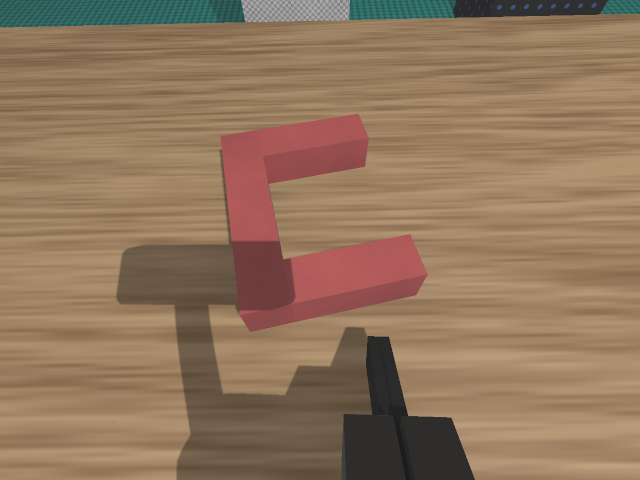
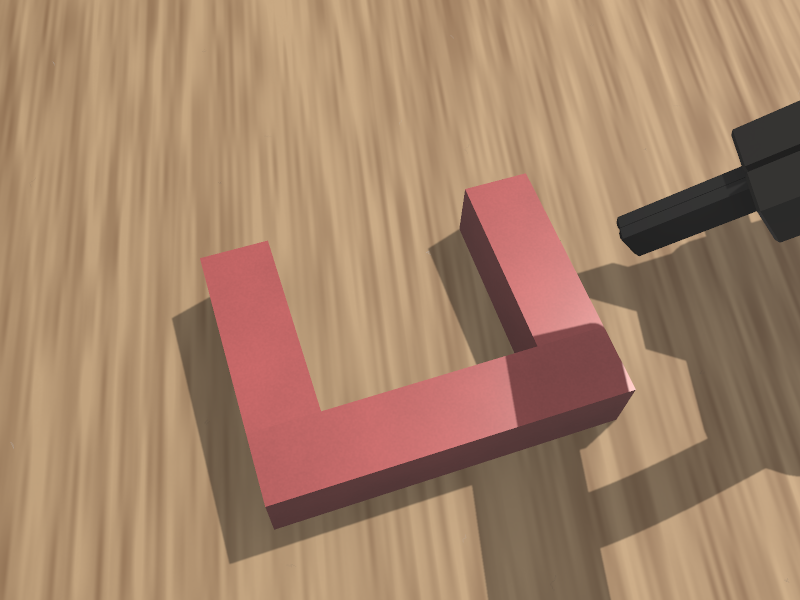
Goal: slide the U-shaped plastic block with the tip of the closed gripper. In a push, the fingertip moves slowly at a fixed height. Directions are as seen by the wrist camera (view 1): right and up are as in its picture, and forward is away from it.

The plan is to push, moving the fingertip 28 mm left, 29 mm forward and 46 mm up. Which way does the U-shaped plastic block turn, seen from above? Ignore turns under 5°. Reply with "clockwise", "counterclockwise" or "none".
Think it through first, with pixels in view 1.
The push goes from [376, 348] to [310, 236].
In view 1, it goes mostly up.
The center of mass is at [294, 212]. Projected to the push's height, it's at [294, 207].
The push's line passes through the center of mass.
Pushing up, through the center of mass, slides it with almost no turn.
Answer: none

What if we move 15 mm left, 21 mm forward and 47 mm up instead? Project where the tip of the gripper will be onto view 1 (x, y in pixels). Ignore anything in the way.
[337, 235]
